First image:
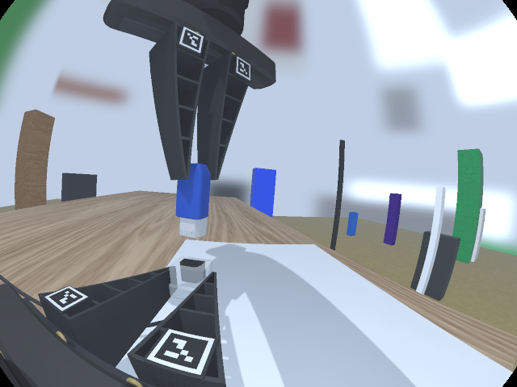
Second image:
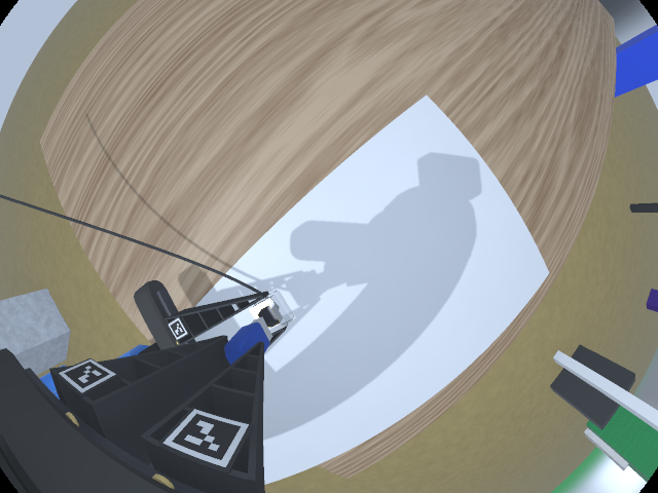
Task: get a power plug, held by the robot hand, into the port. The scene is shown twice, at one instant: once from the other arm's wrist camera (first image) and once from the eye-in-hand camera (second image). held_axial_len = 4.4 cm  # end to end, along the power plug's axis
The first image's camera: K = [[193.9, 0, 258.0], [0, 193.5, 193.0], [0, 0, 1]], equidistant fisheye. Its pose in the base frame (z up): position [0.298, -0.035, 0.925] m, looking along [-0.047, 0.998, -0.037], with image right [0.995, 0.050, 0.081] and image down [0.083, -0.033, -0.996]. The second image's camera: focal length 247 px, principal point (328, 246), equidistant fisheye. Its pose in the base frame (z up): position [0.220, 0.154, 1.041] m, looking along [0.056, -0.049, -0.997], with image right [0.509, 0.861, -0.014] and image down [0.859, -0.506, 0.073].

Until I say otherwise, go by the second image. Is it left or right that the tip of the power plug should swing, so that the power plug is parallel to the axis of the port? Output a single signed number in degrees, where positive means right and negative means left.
1
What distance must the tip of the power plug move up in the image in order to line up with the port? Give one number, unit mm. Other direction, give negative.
2
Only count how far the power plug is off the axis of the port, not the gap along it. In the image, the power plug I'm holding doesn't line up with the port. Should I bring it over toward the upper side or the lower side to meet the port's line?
upper
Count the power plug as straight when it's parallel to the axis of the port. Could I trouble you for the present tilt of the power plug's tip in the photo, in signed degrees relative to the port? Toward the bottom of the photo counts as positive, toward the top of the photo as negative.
-3°
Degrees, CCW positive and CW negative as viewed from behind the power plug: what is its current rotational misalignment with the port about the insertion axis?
-7°
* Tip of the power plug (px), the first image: (191, 234)
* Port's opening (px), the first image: (191, 263)
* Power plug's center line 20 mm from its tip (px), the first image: (192, 203)
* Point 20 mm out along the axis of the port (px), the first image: (189, 234)
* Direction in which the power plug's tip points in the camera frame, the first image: [-0.08, 1.00, 0.04]
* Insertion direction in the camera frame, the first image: [-0.03, 1.00, 0.03]
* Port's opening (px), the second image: (267, 317)
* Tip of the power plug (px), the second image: (260, 329)
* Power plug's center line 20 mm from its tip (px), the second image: (251, 341)
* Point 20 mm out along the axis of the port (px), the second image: (260, 326)
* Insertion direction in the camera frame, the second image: [0.03, -0.03, 1.00]
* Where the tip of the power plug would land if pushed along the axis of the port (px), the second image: (268, 319)
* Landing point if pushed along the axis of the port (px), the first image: (193, 263)
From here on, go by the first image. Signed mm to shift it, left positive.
1 mm
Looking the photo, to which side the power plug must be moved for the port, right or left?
Left
